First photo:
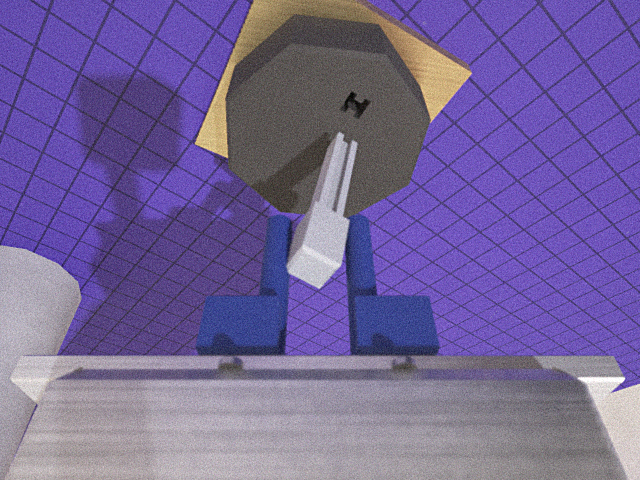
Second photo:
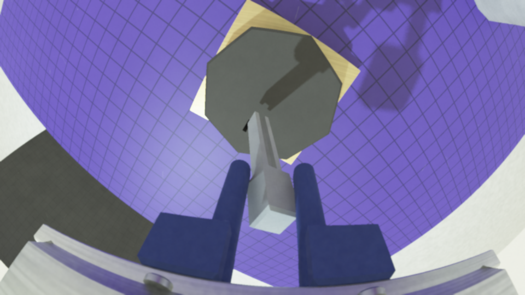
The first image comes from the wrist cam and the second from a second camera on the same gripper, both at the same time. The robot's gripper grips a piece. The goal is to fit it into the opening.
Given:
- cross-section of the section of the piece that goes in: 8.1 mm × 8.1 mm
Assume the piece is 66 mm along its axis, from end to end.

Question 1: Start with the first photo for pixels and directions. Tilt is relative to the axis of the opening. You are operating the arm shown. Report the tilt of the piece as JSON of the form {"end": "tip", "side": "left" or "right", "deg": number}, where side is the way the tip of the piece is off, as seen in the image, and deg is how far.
{"end": "tip", "side": "right", "deg": 9}
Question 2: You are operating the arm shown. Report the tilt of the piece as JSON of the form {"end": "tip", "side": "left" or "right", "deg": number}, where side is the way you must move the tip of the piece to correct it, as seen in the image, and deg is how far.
{"end": "tip", "side": "left", "deg": 9}
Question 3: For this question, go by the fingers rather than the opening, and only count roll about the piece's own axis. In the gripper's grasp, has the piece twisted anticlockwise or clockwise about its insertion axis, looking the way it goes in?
Clockwise
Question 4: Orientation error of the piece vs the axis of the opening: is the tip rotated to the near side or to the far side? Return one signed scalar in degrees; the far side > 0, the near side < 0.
7
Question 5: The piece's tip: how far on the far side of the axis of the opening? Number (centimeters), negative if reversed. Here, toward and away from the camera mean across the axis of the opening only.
0.9
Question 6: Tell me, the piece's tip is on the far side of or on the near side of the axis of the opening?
Far side
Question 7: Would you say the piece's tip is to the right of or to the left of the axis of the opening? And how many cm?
0.6 cm left
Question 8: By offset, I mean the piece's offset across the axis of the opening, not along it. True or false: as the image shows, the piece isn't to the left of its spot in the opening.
False
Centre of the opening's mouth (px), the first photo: [355, 105]
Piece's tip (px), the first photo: [342, 145]
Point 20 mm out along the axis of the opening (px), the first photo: [358, 136]
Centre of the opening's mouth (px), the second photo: [251, 128]
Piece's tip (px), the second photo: [257, 120]
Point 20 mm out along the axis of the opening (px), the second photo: [247, 143]
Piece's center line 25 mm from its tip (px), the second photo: [262, 145]
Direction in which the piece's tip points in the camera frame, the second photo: [-0.09, -0.56, 0.82]
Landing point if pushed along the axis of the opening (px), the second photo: [259, 113]
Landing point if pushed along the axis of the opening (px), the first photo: [341, 128]
